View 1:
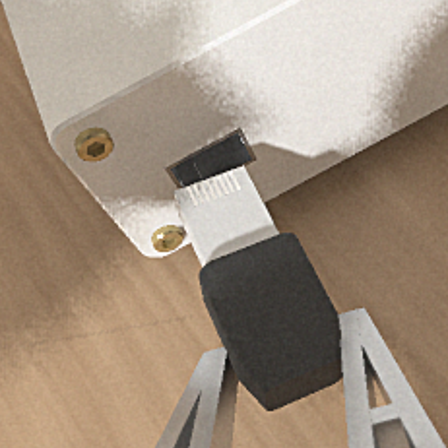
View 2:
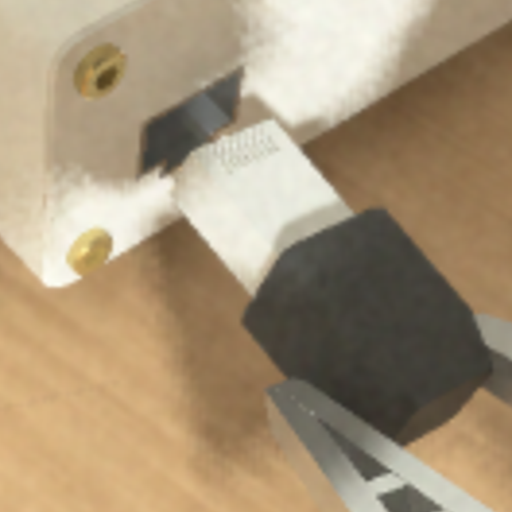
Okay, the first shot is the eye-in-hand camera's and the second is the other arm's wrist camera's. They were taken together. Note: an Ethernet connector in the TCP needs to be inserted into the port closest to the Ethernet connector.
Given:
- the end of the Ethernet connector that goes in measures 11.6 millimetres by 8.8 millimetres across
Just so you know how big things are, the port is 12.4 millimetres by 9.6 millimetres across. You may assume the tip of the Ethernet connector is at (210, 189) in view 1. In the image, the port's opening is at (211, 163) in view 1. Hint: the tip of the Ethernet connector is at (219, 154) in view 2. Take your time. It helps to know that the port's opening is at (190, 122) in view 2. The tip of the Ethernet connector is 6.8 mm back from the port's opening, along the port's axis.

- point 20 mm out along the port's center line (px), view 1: (256, 253)
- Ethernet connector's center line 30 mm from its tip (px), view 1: (289, 352)
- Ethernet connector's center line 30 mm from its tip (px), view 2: (402, 373)
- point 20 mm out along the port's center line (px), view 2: (314, 244)
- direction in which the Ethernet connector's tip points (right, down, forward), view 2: [-0.58, -0.77, 0.24]
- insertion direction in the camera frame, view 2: [-0.60, -0.71, 0.37]
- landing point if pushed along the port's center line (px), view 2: (177, 114)
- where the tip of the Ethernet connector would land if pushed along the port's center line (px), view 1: (195, 160)
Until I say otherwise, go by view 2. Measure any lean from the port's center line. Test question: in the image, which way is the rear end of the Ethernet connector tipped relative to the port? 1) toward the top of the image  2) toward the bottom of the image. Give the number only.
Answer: 2
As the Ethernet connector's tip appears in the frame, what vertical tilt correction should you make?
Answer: Tip tilted down
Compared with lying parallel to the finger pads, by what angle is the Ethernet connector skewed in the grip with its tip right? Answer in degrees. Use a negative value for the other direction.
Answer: -13
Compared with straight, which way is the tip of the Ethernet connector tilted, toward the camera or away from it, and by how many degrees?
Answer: Toward the camera, 7°
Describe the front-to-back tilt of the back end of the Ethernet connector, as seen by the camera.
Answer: Leaning away from the camera
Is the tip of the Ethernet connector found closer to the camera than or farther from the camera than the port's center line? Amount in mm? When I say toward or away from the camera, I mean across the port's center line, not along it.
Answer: closer, 3.2 mm
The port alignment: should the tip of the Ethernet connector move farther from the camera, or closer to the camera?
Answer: farther
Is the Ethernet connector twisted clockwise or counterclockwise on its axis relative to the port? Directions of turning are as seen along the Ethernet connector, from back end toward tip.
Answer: clockwise
